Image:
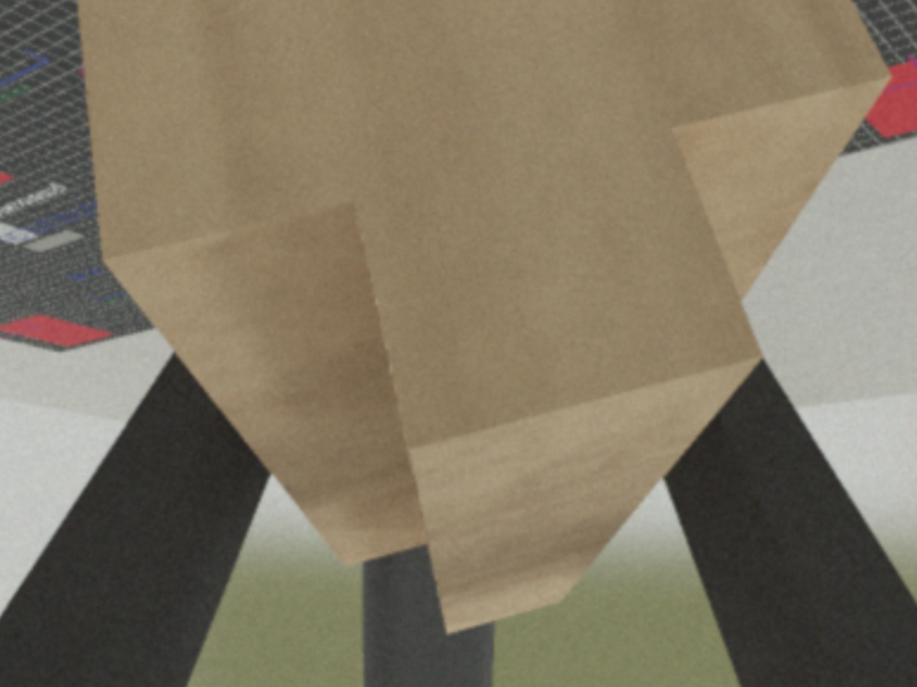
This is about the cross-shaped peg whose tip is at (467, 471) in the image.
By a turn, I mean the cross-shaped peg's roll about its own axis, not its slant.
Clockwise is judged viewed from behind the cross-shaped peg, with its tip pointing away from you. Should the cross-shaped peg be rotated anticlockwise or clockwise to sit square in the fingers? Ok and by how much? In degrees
clockwise, 15 degrees
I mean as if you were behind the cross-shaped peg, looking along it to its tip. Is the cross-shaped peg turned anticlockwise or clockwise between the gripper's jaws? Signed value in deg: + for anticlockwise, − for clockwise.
15
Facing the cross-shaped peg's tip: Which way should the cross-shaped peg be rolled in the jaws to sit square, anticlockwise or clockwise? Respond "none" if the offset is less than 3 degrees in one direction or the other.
anticlockwise
